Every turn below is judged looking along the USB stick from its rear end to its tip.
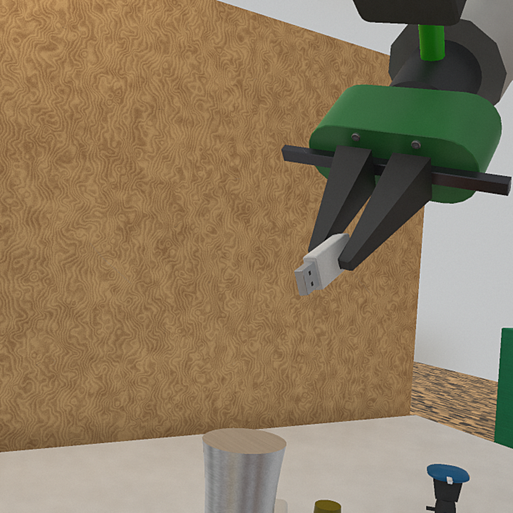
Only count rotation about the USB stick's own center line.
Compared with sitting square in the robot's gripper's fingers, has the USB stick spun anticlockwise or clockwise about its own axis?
Clockwise
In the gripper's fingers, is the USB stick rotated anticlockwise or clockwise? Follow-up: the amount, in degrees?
Clockwise, 15°
